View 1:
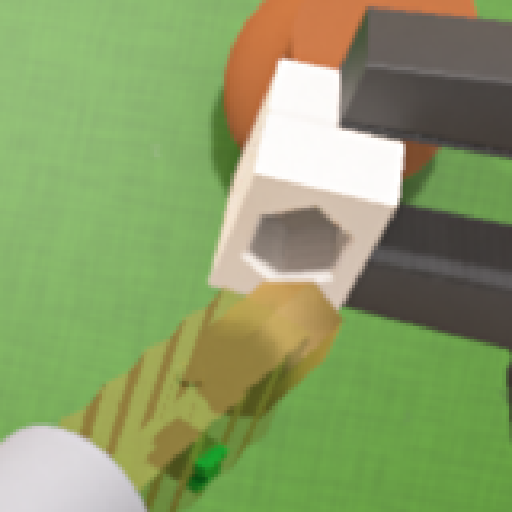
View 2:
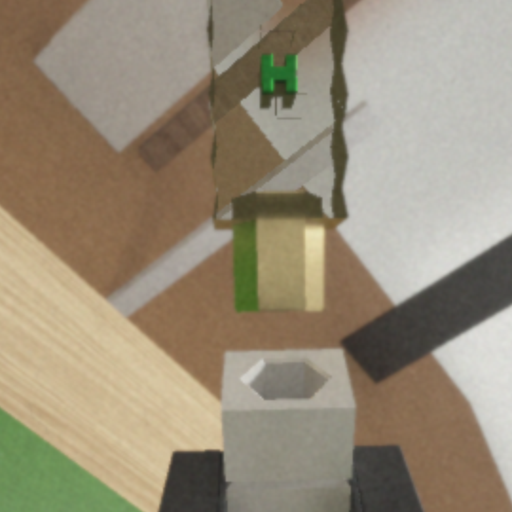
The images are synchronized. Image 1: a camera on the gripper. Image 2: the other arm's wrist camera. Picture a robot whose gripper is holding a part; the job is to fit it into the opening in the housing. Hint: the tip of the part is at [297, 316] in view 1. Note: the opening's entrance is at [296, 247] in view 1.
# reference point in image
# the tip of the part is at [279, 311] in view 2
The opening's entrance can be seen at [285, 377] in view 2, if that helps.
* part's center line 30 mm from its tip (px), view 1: [129, 466]
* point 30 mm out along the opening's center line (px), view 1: [260, 441]
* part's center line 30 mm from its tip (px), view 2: [274, 44]
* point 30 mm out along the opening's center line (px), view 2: [283, 133]
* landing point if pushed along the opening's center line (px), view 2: [280, 384]
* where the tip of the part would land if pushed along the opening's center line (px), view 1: [308, 256]

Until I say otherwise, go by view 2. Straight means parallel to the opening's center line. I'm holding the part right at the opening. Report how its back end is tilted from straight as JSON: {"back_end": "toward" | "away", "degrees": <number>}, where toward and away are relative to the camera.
{"back_end": "away", "degrees": 25}

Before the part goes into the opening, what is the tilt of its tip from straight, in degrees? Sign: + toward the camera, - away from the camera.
+25°

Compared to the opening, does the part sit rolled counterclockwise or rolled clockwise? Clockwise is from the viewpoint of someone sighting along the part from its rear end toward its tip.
counterclockwise

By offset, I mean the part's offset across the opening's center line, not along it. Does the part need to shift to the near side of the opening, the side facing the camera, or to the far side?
far

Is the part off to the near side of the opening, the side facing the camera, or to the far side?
near

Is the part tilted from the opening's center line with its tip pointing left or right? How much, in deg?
0°

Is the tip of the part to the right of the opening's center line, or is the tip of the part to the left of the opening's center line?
left

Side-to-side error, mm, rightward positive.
-0.7 mm

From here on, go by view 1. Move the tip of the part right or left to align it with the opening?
left
